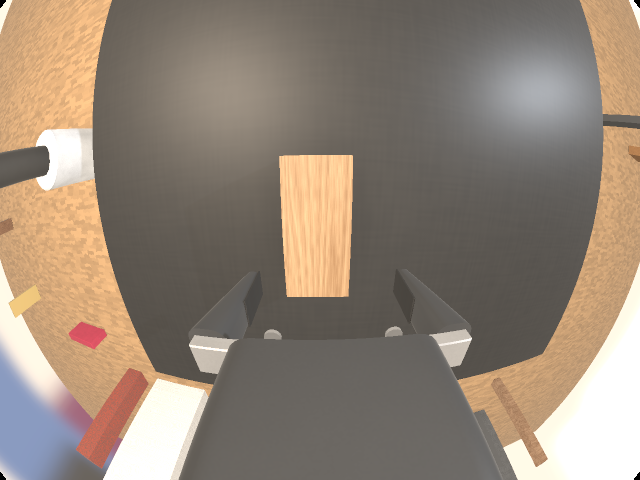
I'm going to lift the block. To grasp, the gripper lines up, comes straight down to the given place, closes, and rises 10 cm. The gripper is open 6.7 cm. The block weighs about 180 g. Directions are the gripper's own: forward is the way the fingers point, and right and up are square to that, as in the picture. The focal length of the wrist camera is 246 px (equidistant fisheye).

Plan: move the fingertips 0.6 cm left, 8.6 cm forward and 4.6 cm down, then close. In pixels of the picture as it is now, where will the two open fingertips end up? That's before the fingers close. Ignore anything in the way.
(281, 280) and (356, 279)

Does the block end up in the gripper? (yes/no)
yes

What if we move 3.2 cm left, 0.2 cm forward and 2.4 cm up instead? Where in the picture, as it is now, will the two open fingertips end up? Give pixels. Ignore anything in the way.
(198, 237) and (331, 235)

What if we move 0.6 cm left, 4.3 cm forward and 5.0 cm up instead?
(261, 174) and (371, 172)
